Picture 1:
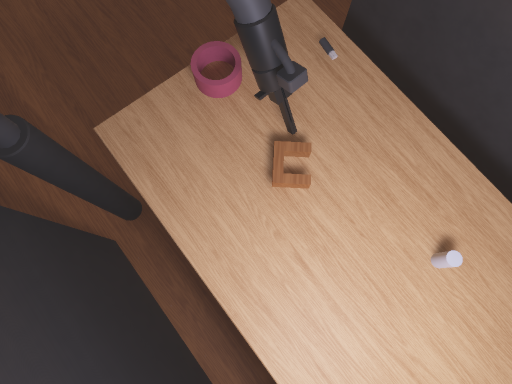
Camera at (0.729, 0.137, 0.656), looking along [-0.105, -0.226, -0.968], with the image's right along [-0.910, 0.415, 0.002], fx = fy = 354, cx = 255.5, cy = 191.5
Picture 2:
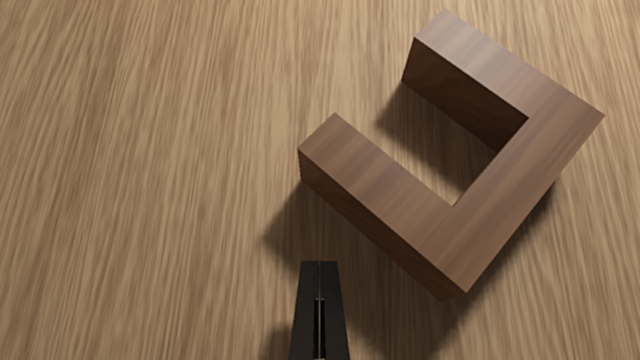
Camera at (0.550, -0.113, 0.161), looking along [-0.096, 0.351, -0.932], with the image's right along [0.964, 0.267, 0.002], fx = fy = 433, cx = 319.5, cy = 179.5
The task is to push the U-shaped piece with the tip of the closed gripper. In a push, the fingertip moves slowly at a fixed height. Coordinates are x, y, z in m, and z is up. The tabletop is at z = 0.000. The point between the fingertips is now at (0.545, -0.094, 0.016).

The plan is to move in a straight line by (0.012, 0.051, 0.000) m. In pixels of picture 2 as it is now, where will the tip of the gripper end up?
(387, 156)

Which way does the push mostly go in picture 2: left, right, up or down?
up

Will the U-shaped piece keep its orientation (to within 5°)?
No

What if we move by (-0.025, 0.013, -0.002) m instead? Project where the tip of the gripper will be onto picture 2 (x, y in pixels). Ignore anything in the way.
(261, 228)
